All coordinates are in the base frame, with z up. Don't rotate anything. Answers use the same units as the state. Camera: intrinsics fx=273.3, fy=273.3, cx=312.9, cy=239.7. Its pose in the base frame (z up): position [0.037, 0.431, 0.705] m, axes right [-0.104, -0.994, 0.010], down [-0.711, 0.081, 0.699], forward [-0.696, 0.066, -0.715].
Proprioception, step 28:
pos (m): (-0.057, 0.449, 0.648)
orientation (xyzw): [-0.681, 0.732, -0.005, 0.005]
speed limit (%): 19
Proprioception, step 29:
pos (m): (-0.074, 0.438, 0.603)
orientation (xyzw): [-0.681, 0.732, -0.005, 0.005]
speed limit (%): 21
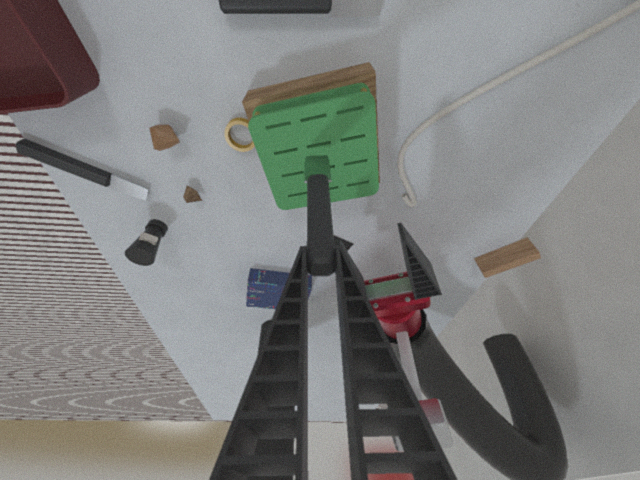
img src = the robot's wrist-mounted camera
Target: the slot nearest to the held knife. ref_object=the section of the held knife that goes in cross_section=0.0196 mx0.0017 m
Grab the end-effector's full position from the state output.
(-0.074, 0.438, 0.603)

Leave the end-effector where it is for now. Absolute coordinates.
(-0.074, 0.438, 0.603)

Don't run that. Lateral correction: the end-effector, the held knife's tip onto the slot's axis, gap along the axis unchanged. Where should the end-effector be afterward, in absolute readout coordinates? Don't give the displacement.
(-0.068, 0.436, 0.603)

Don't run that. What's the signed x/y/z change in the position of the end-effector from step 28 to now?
(-0.017, -0.011, -0.045)
